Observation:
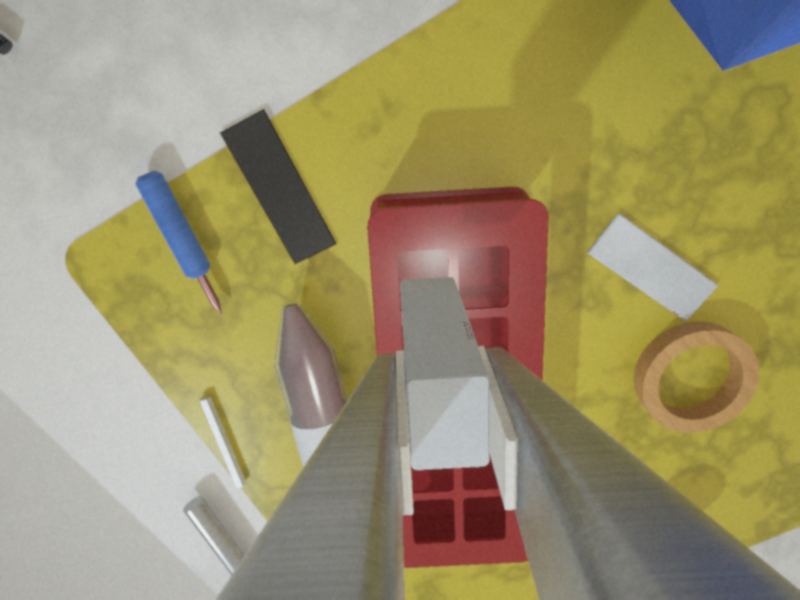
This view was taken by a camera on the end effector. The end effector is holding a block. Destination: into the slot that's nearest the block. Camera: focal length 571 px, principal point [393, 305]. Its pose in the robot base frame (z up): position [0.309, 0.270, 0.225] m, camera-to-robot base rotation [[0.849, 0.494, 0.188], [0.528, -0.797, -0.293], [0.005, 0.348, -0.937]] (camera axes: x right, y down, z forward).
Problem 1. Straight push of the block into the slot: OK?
Yes. It's lined up and straight, so slide it straight in.
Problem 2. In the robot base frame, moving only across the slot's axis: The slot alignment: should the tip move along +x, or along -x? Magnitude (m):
0.0000 m
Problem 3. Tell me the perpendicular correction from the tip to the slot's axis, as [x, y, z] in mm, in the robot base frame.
[0.0, 0.0, 0.0]
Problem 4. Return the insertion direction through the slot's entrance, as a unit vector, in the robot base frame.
[0.00, 0.00, -1.00]
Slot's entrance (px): [423, 281]
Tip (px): [428, 311]
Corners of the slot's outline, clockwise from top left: [396, 251], [447, 248], [449, 310], [400, 313]
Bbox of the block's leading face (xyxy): [400, 276, 456, 344]
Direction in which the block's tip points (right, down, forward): [-0.01, -0.35, 0.94]
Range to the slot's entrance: 20.6 cm
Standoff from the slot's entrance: 0.0296 m
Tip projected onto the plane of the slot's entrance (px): [423, 281]
